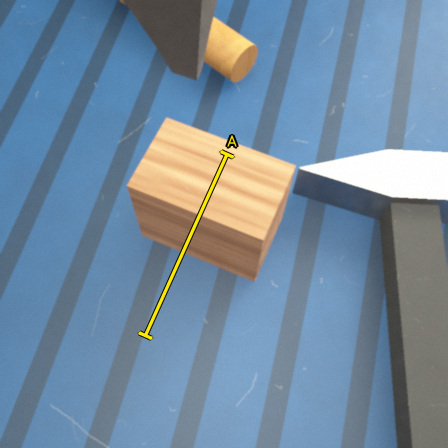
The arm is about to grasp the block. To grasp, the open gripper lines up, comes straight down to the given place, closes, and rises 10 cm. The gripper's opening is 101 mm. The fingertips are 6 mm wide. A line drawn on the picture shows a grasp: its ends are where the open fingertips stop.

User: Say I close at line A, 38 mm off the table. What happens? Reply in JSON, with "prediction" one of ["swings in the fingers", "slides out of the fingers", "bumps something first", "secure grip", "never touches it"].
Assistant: {"prediction": "secure grip"}
